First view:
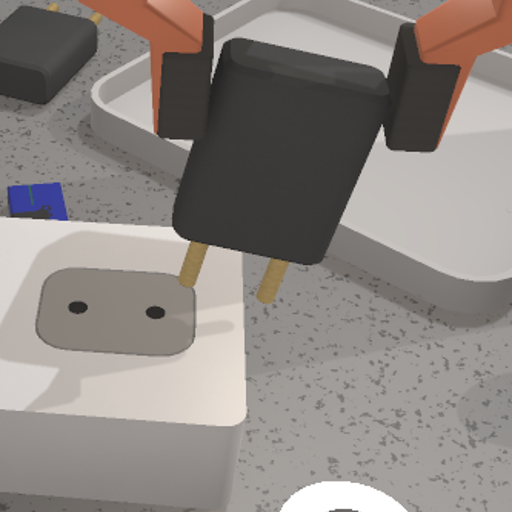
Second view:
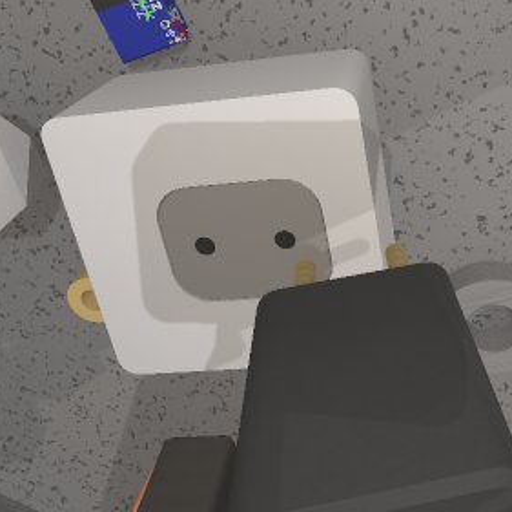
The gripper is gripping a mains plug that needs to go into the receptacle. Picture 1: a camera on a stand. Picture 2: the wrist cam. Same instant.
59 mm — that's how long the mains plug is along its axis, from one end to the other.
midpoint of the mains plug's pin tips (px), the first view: x=225, y=291
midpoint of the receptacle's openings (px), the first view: x=116, y=309
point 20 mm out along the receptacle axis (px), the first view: x=119, y=245
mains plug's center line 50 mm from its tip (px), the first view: x=294, y=105
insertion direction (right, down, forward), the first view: [0.01, 0.73, 0.69]
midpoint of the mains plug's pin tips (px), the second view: x=350, y=259
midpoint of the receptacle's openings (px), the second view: x=244, y=243
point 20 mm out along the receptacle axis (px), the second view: x=215, y=304
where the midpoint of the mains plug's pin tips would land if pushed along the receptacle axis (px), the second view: x=354, y=235
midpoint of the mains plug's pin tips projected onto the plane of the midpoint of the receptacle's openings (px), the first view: x=221, y=317
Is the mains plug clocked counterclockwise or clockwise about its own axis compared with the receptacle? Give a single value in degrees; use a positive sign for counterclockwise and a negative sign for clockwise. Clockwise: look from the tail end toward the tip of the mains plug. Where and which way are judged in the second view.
0
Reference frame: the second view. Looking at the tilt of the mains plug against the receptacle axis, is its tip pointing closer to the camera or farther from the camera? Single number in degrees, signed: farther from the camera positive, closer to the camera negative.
+7
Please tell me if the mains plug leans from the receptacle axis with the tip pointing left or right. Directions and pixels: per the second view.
left
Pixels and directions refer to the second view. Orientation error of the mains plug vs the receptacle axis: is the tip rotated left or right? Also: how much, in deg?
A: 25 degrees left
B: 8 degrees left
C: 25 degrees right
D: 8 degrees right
B
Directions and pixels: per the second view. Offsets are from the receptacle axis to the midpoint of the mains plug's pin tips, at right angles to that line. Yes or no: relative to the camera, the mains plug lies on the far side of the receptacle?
No
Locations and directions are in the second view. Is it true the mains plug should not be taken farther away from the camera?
No
